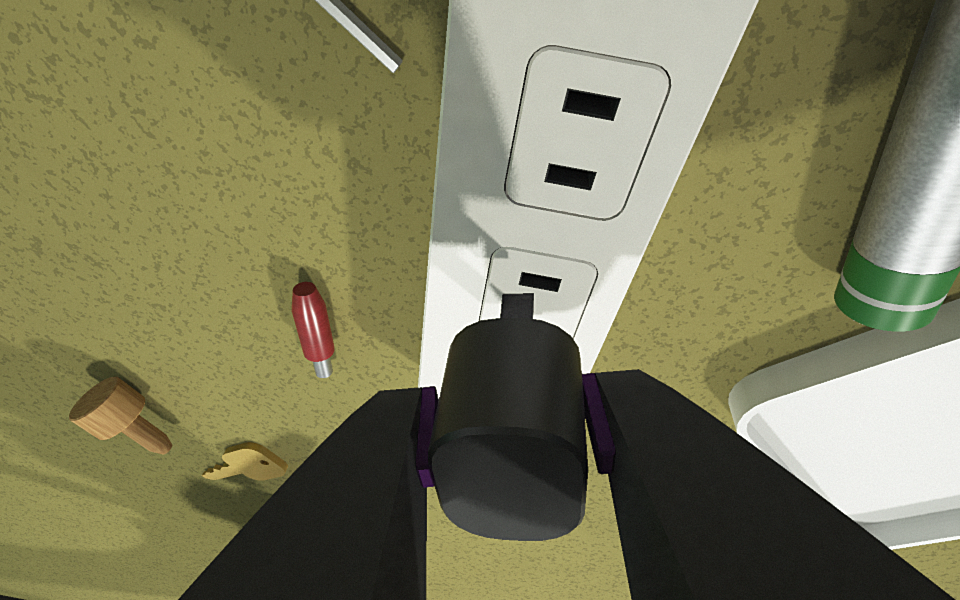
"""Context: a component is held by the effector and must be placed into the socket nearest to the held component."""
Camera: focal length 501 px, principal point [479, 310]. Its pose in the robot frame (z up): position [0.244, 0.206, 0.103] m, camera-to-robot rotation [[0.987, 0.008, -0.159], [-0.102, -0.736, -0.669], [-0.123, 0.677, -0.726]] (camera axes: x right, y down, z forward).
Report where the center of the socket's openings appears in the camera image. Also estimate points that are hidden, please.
[533, 304]
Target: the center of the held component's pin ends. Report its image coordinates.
[519, 318]
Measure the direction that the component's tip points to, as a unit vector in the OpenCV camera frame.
[0.10, -0.66, 0.75]
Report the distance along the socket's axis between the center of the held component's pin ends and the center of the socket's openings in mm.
5 mm
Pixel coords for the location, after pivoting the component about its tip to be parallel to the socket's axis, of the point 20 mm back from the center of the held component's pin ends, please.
[512, 394]
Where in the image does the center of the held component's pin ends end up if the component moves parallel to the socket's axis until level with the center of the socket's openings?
[521, 301]
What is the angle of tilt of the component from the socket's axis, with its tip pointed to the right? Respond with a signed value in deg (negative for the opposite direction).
-1
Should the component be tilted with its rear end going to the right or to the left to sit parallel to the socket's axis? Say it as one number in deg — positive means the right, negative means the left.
-1
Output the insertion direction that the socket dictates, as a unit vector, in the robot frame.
[0.00, 0.00, -1.00]
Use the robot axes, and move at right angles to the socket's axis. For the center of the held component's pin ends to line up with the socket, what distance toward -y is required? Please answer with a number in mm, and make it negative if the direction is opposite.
1
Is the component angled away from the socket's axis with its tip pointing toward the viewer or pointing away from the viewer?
Away
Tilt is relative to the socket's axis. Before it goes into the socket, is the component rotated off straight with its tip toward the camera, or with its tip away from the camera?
It's rotated with its tip away from the camera.
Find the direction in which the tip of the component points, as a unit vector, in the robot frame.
[-0.02, -0.03, -1.00]
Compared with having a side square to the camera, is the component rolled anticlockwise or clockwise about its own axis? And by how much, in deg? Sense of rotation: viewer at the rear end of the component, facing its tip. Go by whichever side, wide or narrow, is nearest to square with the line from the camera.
5° anticlockwise
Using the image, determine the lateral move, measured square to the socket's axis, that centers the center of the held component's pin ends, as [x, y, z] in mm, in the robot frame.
[2.6, -0.8, 0.0]
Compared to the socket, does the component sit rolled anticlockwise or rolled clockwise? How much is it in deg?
13° anticlockwise
